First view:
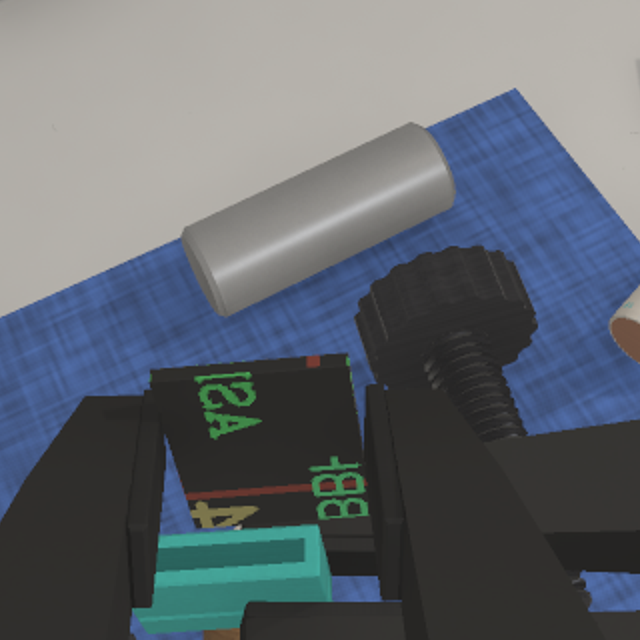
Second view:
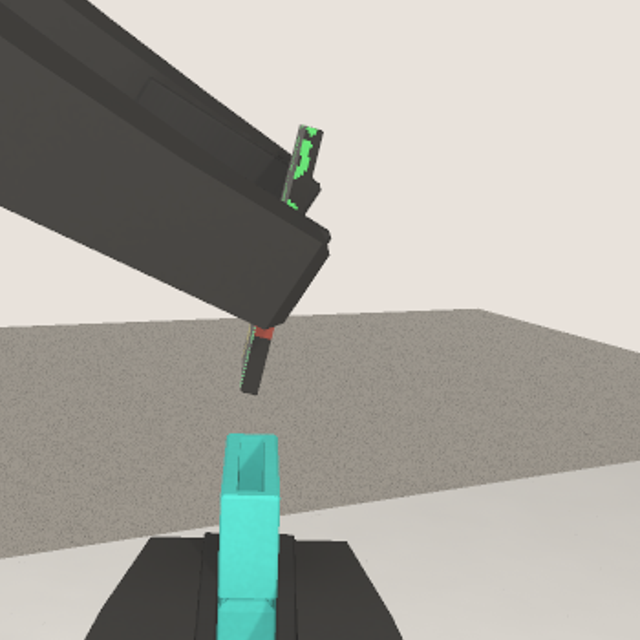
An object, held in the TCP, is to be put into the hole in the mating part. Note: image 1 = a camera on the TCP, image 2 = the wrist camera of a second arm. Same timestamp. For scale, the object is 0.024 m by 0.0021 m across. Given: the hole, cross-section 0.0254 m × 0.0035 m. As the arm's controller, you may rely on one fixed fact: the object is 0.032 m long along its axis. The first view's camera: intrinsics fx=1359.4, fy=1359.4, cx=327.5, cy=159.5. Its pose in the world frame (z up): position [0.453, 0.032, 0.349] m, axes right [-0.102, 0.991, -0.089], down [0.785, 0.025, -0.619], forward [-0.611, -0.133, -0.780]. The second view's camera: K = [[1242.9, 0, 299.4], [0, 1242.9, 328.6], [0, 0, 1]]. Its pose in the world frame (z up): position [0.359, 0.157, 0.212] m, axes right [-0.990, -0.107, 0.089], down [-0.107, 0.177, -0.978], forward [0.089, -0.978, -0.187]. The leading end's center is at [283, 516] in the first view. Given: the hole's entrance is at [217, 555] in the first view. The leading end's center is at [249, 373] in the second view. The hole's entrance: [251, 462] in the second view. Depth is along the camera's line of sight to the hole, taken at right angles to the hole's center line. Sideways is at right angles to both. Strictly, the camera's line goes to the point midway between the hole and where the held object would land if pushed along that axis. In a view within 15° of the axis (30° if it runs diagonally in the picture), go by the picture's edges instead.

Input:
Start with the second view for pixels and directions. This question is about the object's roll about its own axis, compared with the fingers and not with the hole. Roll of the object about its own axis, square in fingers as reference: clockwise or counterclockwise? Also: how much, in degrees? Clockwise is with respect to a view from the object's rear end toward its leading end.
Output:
Clockwise, 1.5°

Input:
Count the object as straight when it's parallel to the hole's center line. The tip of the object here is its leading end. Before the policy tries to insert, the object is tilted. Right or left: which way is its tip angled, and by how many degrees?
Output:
Left, 12.2 degrees

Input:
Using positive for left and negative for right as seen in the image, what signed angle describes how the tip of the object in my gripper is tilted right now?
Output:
12.2°

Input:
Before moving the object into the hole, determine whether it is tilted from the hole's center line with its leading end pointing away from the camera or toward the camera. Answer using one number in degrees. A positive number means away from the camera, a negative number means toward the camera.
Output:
-1.0

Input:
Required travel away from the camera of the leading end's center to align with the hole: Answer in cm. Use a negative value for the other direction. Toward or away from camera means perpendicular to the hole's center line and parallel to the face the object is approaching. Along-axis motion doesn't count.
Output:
1.1

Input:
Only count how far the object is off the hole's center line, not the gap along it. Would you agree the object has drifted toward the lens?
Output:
Yes
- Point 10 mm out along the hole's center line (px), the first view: [206, 531]
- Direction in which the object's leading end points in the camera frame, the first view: [0.11, 0.73, 0.67]
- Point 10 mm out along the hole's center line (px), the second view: [253, 392]
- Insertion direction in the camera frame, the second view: [-0.04, 0.98, 0.19]
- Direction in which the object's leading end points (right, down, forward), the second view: [-0.24, 0.96, 0.16]
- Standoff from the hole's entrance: 1.5 cm
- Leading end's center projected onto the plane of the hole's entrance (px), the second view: [245, 487]
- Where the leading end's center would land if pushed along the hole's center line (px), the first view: [296, 554]

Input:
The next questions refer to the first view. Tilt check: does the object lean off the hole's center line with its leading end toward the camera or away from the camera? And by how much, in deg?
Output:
Toward, 11.8°
